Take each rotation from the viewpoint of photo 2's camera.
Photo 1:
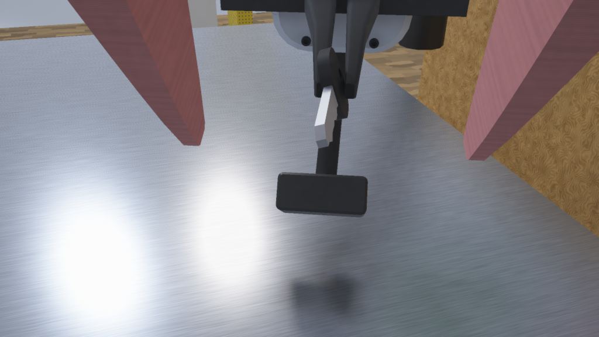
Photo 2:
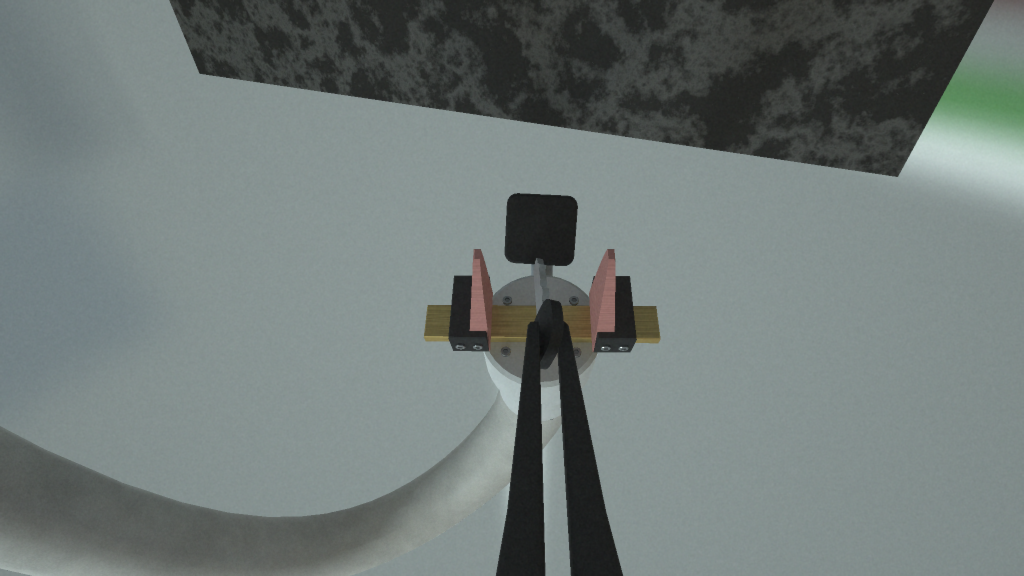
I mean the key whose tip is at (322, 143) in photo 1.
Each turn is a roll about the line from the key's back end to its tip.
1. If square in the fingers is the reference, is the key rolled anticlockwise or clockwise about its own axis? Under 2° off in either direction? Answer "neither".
clockwise

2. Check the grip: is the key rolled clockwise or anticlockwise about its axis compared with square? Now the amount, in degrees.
18° clockwise
